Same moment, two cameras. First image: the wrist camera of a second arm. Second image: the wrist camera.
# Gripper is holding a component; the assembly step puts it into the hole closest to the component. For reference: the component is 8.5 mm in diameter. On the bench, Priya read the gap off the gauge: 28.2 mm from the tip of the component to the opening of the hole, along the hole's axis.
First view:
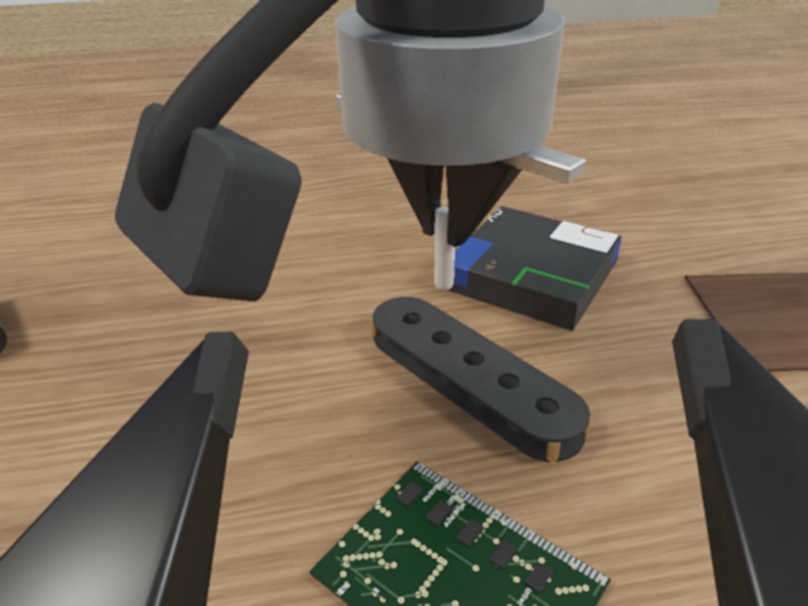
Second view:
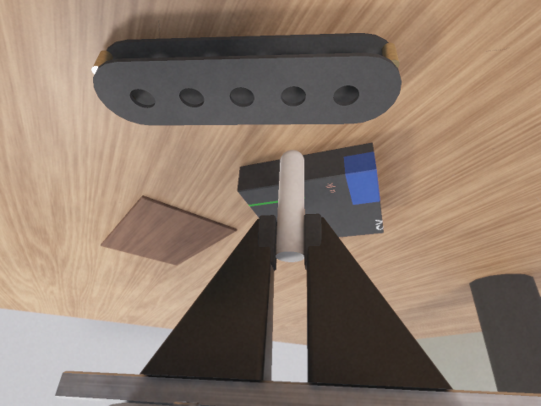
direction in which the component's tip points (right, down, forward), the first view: [0.01, 0.80, 0.60]
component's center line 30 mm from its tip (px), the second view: [290, 228]
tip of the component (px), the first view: [443, 288]
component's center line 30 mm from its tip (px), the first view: [445, 231]
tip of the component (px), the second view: [292, 152]
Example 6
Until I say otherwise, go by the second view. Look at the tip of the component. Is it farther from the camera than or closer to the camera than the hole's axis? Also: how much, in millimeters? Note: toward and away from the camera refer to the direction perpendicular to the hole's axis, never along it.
farther, 0.5 mm
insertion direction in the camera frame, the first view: [0.01, 0.81, 0.59]
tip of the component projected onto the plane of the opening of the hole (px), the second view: [293, 97]
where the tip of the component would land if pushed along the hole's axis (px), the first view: [442, 337]
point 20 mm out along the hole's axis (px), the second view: [292, 134]
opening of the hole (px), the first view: [441, 337]
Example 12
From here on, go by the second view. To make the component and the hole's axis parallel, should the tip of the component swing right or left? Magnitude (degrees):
0°
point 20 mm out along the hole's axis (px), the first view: [442, 303]
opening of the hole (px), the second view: [293, 96]
